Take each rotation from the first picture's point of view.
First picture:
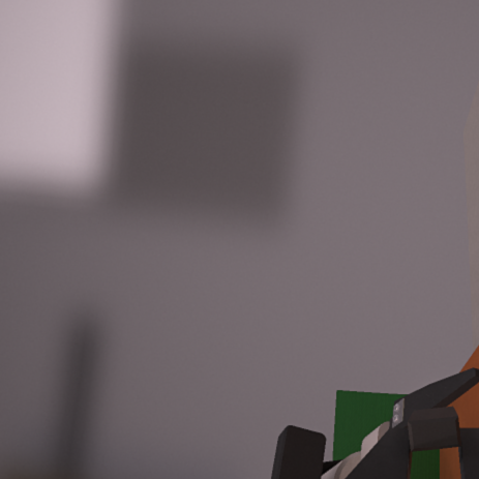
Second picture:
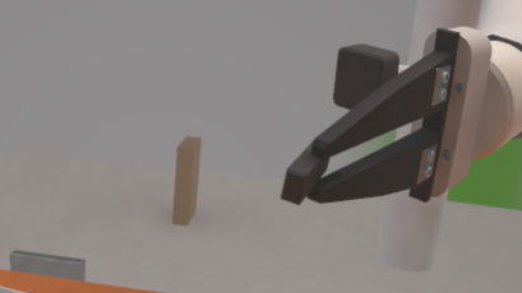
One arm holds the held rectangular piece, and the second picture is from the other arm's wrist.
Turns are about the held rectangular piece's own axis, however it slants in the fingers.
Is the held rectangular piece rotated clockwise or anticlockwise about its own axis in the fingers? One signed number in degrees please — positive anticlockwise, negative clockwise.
6
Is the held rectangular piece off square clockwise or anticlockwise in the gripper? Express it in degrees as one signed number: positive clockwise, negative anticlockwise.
-6
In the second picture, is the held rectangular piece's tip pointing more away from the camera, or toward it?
toward
